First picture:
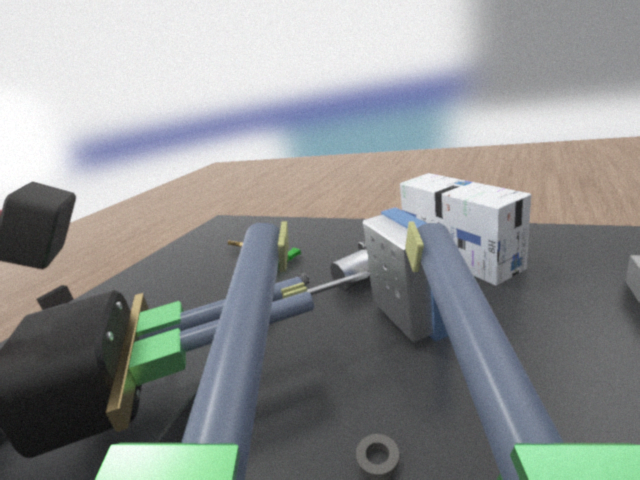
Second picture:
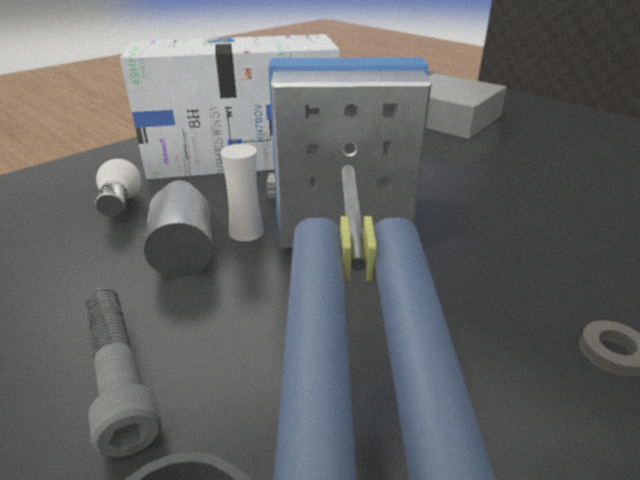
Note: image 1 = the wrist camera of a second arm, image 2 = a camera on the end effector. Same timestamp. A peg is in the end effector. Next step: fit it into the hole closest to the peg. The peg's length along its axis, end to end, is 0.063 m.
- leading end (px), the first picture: (369, 273)
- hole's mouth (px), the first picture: (384, 266)
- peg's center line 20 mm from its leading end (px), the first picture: (344, 281)
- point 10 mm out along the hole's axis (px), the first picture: (372, 270)
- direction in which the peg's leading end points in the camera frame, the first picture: [0.94, -0.27, 0.23]
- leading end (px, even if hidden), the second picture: (347, 167)
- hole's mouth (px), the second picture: (349, 149)
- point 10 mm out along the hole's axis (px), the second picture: (351, 159)
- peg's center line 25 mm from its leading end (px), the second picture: (351, 198)
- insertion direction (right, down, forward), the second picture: [-0.02, -0.55, 0.83]
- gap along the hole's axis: 11.7 mm
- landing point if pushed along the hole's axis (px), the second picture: (345, 155)
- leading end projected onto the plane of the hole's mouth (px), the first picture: (384, 268)

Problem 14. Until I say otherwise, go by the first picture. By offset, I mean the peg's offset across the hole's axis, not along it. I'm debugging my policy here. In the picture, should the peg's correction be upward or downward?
Upward

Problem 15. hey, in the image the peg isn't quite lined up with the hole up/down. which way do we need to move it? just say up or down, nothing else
up

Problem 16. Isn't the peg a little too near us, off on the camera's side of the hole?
No

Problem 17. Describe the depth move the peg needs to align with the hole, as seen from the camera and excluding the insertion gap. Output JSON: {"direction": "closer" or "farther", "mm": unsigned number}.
{"direction": "closer", "mm": 2.8}
